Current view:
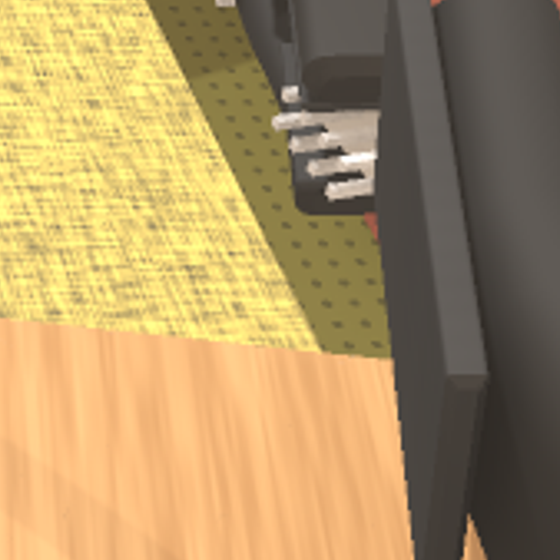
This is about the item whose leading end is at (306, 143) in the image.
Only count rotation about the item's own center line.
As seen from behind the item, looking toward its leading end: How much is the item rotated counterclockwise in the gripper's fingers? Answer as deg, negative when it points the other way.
0
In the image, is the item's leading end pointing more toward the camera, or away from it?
Toward
